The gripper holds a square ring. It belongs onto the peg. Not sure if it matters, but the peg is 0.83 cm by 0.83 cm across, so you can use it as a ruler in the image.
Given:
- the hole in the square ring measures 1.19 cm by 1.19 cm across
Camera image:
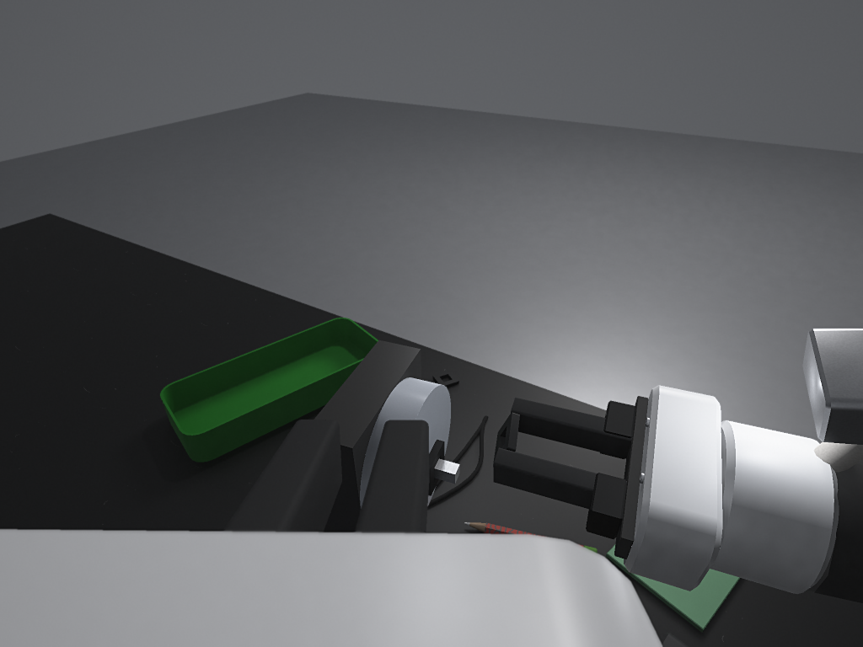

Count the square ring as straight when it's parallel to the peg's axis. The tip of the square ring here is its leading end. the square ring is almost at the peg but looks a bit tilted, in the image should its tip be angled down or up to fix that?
its tip should be angled down.
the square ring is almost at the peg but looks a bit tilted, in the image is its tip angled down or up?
its tip is angled up.
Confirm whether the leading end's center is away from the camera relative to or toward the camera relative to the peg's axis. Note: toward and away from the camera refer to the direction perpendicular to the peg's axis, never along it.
Toward
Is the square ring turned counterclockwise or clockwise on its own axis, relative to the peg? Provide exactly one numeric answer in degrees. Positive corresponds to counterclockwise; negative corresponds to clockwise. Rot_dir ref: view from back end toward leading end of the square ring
+11
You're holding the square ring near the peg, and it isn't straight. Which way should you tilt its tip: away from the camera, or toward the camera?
away
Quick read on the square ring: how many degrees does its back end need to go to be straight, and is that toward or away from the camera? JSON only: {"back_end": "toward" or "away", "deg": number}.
{"back_end": "toward", "deg": 21}
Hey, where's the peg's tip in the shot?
[457, 474]
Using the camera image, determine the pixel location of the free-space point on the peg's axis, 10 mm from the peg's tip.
[473, 478]
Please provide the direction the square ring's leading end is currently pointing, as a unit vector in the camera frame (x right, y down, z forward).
[-0.95, -0.32, -0.04]
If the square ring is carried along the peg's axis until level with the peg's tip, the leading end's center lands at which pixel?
[462, 429]
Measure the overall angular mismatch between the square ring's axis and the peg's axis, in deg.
21 degrees
